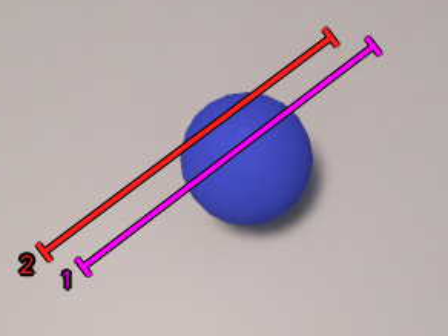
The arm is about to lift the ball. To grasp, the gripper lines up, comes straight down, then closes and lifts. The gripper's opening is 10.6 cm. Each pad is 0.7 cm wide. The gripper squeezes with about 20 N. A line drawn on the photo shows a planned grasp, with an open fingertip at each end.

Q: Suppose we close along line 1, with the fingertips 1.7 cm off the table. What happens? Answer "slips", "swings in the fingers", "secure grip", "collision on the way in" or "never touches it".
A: secure grip
